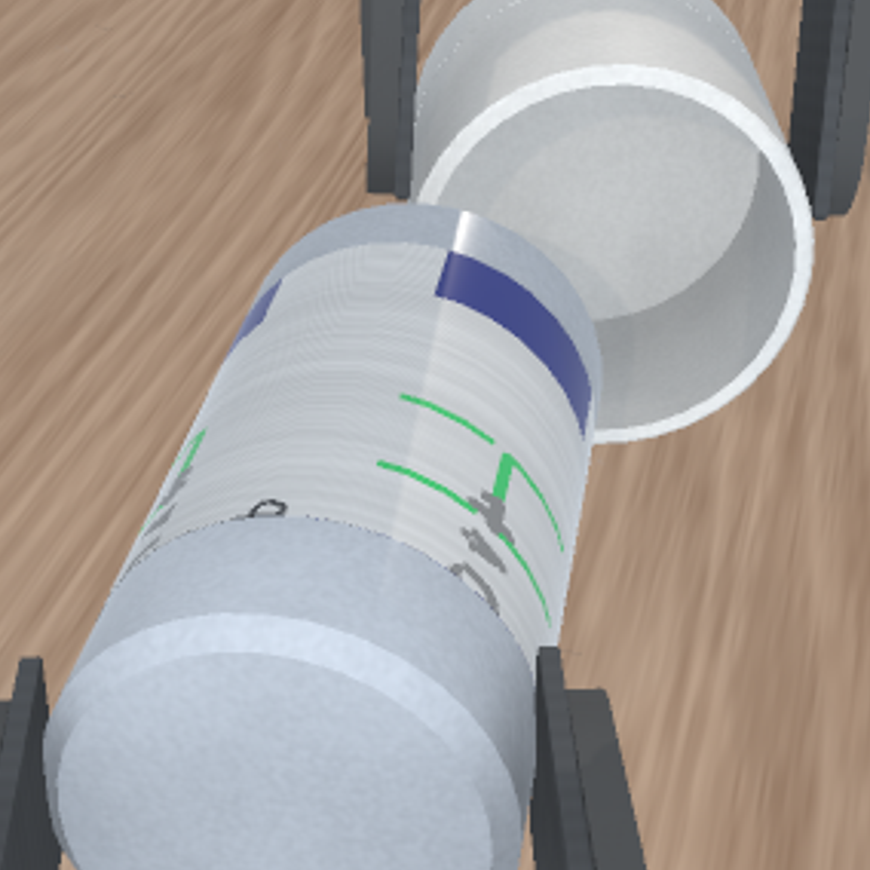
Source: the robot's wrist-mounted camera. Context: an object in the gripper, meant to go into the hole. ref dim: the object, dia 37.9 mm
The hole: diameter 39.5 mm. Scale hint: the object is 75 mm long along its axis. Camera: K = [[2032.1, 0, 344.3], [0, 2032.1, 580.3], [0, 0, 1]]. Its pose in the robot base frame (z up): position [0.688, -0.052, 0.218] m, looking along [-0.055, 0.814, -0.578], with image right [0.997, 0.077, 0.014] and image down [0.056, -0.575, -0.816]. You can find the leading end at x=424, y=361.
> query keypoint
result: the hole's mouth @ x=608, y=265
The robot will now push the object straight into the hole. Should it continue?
No. Swing the object's tail end 9° to the right and 2° toward the viewer, pivoting on its leading end. Move the object 20.2 mm to the right and 5.7 mm toward the viewer. Then guide it straight in.
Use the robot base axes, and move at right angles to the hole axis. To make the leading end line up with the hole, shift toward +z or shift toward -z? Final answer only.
+z
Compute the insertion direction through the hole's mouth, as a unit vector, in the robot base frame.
[-0.03, 1.00, -0.06]
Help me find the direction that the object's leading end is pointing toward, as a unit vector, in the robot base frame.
[0.11, 0.99, 0.00]
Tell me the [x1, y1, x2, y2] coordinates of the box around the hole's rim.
[424, 85, 795, 429]
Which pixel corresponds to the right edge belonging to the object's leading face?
x=584, y=359
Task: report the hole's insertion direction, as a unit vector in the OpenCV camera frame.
[0.04, -0.52, 0.85]
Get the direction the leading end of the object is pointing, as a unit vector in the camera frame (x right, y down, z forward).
[0.19, -0.56, 0.80]
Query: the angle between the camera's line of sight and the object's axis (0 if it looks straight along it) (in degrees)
30
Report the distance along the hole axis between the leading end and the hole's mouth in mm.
7.7 mm
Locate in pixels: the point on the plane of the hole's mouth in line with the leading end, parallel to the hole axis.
x=424, y=330
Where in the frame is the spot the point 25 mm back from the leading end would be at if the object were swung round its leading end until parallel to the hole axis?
x=422, y=474
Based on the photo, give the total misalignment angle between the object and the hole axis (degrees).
9
